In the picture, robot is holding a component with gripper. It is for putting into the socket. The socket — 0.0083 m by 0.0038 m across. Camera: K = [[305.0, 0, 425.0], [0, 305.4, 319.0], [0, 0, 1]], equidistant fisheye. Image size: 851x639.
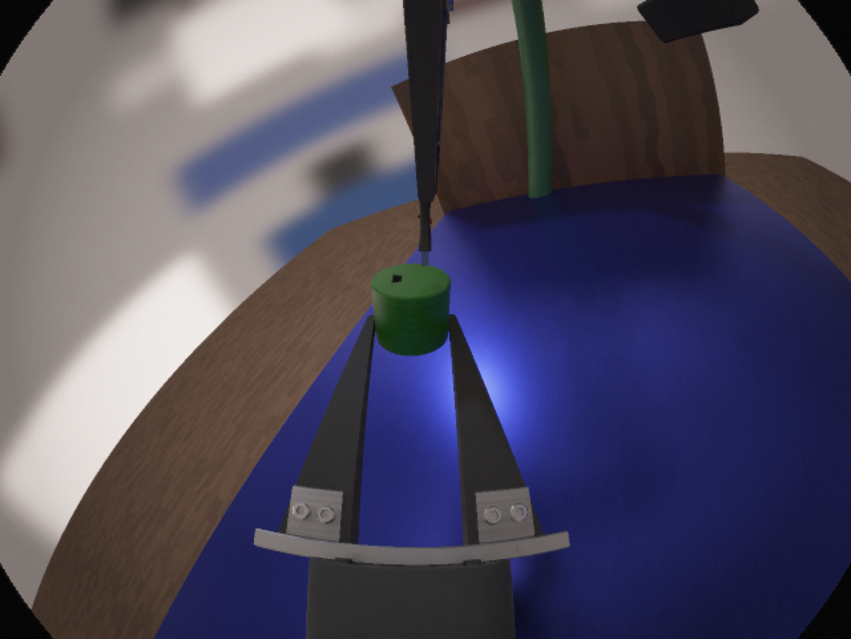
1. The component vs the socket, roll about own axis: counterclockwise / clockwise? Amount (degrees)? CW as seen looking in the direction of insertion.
Hard to tell from this view: somewhere between 27° clockwise and 10° counterclockwise. I'd look again from closer, or from another side.
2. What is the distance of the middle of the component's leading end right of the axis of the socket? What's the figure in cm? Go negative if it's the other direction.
1.21
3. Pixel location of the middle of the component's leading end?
(425, 263)
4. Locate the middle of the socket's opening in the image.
(397, 278)
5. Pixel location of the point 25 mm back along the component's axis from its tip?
(425, 204)
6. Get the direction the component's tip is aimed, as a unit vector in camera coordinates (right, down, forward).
[0.00, 0.84, 0.54]
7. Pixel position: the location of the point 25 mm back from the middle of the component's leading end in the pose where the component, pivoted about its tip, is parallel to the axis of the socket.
(425, 204)
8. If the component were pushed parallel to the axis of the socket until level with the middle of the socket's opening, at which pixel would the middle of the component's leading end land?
(425, 278)
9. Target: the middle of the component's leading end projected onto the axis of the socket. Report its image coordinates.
(396, 263)
